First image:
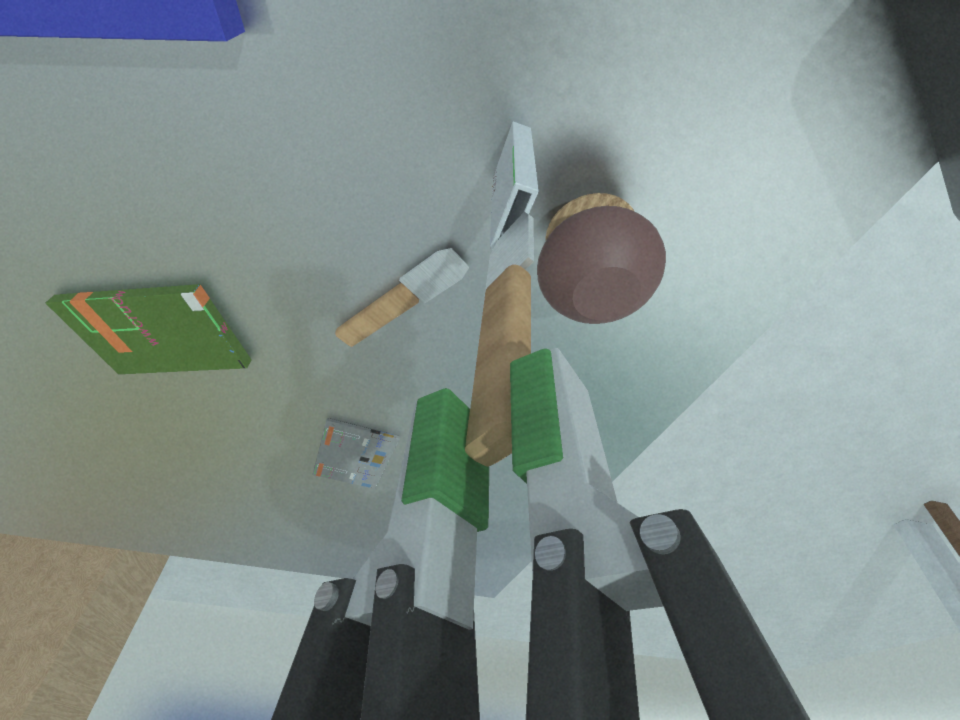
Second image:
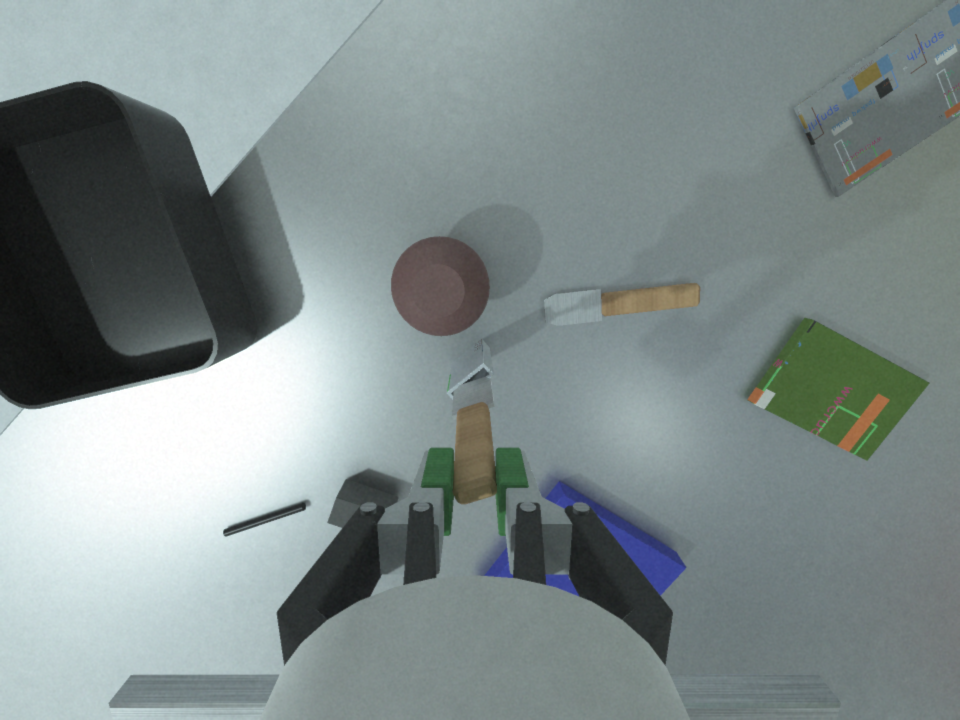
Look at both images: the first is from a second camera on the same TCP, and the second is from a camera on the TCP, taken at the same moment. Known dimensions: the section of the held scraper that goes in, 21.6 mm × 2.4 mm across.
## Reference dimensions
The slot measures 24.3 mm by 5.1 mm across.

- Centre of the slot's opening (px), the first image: x=512, y=221
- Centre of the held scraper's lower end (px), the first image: x=511, y=227
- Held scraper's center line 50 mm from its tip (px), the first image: x=506, y=304
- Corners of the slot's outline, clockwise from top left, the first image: x=518, y=189, x=531, y=194, x=507, y=249, x=495, y=246
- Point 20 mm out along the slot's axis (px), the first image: x=513, y=250
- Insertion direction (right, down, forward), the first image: [0.04, -0.72, 0.69]
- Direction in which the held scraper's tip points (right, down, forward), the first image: [0.09, -0.68, 0.73]
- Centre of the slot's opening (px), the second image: x=470, y=383
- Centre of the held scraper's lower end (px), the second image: x=472, y=381
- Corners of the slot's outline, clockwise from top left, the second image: x=451, y=393, x=483, y=367, x=489, y=374, x=456, y=399
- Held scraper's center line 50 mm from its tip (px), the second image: x=473, y=422
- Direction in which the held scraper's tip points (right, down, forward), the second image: [-0.01, -0.34, 0.94]
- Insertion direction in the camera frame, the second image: [-0.01, -0.27, 0.96]
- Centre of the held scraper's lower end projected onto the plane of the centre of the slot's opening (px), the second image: x=472, y=381
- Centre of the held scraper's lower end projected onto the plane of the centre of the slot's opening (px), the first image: x=511, y=226
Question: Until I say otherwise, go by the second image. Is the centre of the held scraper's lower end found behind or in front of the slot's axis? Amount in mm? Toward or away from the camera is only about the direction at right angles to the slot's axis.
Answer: In front, 1.5 mm
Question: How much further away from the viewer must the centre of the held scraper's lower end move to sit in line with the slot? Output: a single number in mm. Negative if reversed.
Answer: 1.5
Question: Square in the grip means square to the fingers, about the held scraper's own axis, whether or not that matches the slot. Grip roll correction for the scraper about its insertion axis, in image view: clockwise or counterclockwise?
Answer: clockwise
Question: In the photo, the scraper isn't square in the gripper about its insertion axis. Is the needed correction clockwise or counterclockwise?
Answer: Clockwise
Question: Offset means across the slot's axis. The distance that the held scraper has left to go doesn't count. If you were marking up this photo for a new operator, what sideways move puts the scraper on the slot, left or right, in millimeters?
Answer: Left, 1.4 mm
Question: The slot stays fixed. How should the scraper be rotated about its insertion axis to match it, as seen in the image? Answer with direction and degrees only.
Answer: counterclockwise 20 degrees
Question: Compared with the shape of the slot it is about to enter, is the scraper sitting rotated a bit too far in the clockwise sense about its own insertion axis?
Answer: Yes
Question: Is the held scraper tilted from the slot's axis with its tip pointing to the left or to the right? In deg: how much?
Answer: 0°
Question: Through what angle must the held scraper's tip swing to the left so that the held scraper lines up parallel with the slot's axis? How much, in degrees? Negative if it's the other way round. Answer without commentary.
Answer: 0
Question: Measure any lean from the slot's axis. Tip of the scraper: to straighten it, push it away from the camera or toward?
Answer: Away
